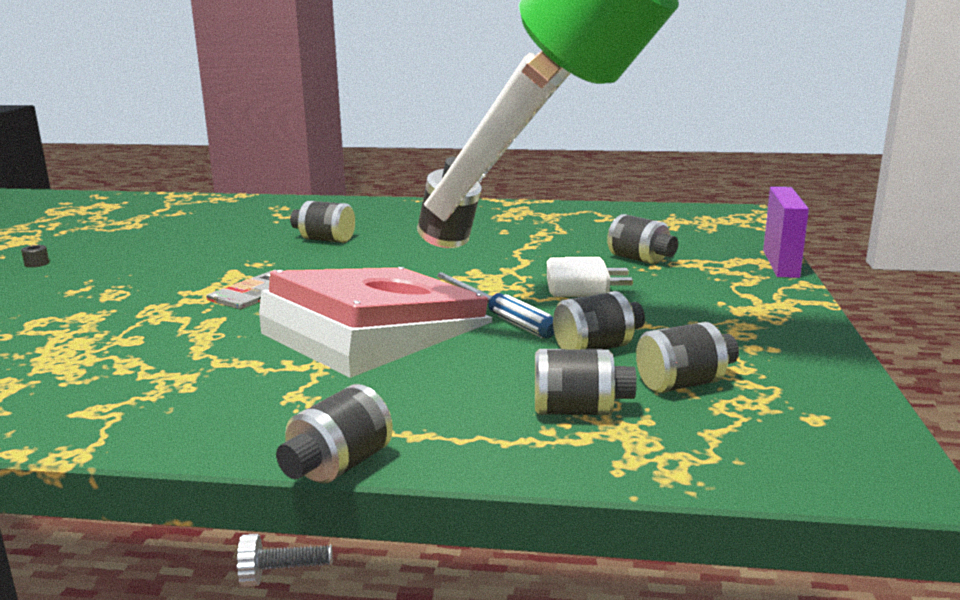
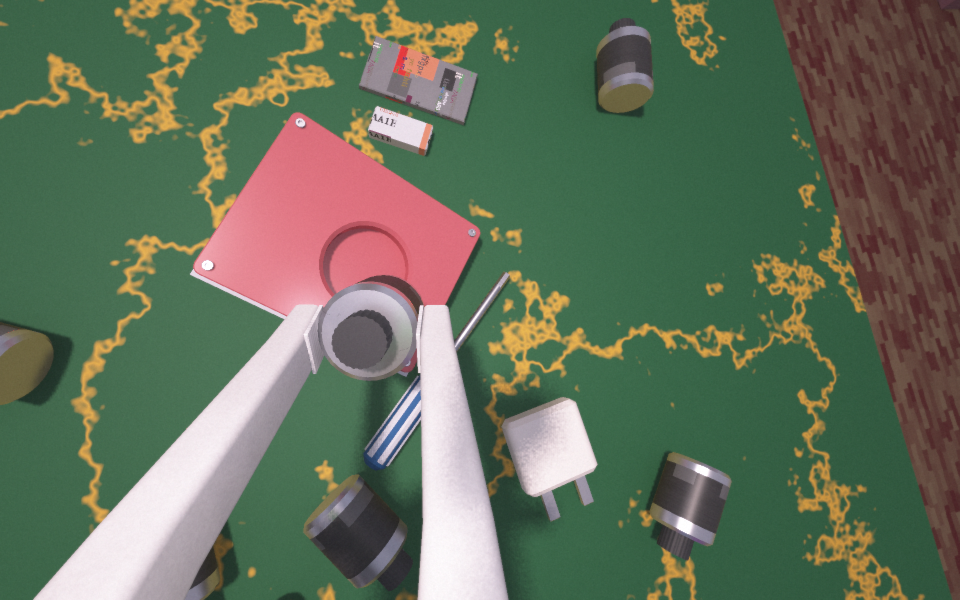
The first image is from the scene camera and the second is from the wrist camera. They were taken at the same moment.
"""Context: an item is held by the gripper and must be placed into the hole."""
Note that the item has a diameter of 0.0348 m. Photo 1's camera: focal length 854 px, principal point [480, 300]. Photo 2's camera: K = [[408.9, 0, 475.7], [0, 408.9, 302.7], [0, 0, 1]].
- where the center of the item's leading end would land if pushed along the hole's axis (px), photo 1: [434, 292]
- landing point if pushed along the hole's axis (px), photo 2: [373, 314]
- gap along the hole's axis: 39 mm
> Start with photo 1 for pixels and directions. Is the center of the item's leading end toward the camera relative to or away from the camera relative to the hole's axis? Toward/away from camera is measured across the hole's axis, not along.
toward
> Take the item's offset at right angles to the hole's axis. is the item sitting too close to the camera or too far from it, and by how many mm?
too close to the camera, 5 mm
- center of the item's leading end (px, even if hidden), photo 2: [386, 313]
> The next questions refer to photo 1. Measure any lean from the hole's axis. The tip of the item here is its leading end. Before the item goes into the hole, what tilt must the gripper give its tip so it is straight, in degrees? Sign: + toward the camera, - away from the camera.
+21°
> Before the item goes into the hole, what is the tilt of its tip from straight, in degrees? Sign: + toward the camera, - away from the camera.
-21°
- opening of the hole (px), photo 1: [398, 285]
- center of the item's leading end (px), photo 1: [442, 235]
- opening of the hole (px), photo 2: [367, 266]
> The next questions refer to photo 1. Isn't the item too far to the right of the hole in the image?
Yes
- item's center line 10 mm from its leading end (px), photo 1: [445, 222]
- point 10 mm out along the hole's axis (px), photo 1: [400, 271]
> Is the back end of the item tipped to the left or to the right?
right
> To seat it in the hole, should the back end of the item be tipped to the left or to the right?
left
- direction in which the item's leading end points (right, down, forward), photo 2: [-0.06, -0.15, 0.99]
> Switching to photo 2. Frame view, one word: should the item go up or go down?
up
